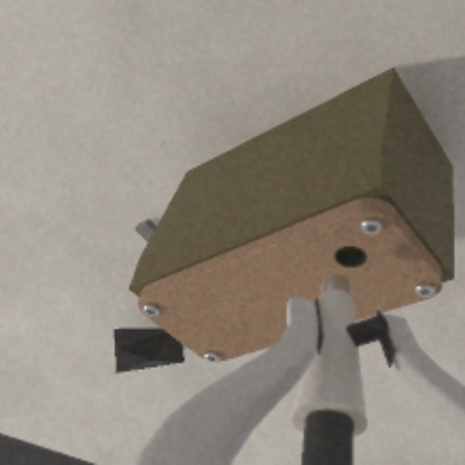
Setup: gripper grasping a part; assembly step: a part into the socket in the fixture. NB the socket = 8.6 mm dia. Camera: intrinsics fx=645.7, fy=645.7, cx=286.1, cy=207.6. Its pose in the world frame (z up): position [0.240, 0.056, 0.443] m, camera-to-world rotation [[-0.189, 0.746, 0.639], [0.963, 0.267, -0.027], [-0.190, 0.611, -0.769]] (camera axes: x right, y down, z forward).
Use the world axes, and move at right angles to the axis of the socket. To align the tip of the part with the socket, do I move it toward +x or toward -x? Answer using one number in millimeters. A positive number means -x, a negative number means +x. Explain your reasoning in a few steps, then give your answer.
Move to the right ≈ 3.2 mm, along [-0.20, 0.98, -0.08]
Move away from the viewer ≈ 0.6 mm, along [0.97, 0.19, -0.12]
x: 3.2 × -0.2 + 0.6 × 0.97 = -0.1 mm
=> +0.1
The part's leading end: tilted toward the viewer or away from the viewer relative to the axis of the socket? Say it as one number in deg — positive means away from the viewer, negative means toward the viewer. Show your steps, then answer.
If it were straight, the part would be seen about 52° from end-on
It's seen about 50° from end-on
Its tail end leans 52 - 50 = 2° toward the viewer, so its leading end points away from the viewer
=> +2
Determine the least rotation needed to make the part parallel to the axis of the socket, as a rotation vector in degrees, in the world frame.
[0, 2, 0]
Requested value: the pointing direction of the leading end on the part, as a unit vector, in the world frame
[-0.06, -0.11, -0.99]
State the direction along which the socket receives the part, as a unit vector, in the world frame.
[-0.10, -0.10, -0.99]
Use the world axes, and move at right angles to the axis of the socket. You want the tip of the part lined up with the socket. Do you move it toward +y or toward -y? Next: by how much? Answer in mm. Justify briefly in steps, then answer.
Move to the right ≈ 3.2 mm, along [-0.20, 0.98, -0.08]
Move away from the viewer ≈ 0.6 mm, along [0.97, 0.19, -0.12]
y: 3.2 × 0.98 + 0.6 × 0.19 = 3.2 mm
=> 3.2 mm +y
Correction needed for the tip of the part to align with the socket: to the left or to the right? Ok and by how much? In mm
3.2 mm right
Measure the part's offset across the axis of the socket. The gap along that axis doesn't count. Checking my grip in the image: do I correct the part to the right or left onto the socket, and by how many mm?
Right, 3.2 mm
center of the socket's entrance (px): (350,257)
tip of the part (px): (336,284)
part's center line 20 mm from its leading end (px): (333,348)
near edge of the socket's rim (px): (351,246)
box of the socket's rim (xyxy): [334, 246, 366, 267]
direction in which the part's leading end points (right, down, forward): [0.10, -0.68, 0.72]
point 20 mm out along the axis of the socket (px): (347,318)
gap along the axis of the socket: 10.0 mm
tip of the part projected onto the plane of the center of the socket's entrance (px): (338,254)
